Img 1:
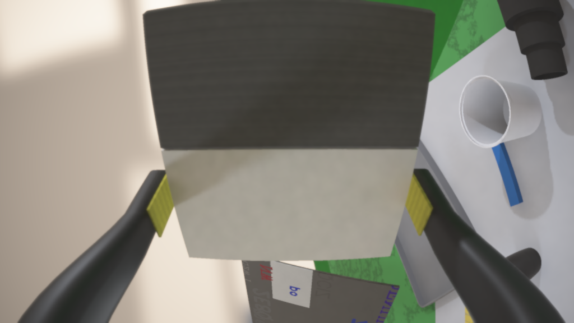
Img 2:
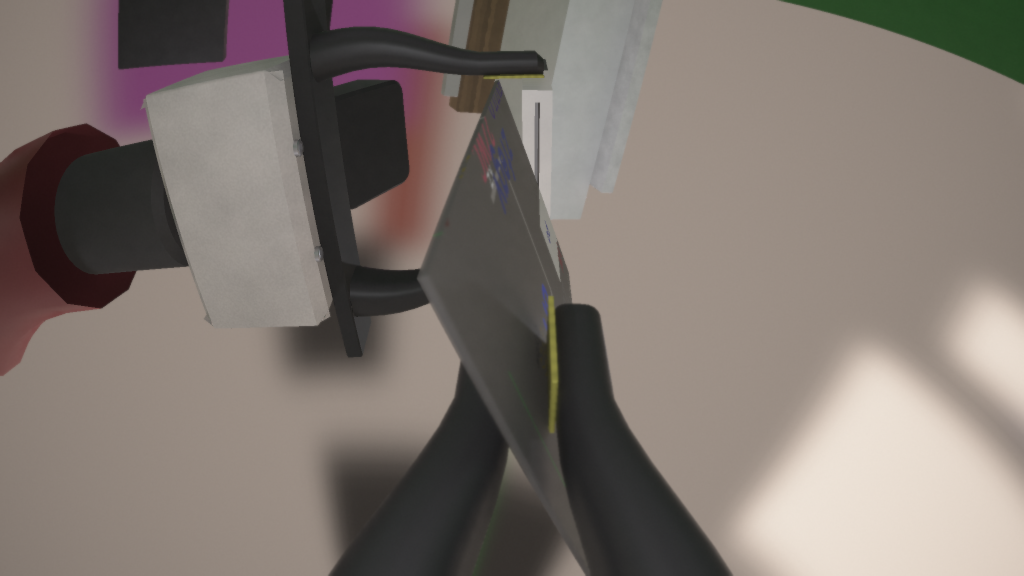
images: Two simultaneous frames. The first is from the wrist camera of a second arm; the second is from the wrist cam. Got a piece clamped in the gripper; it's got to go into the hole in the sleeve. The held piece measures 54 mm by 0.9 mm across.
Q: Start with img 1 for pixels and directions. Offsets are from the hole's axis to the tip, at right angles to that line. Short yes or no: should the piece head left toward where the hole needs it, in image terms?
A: Yes
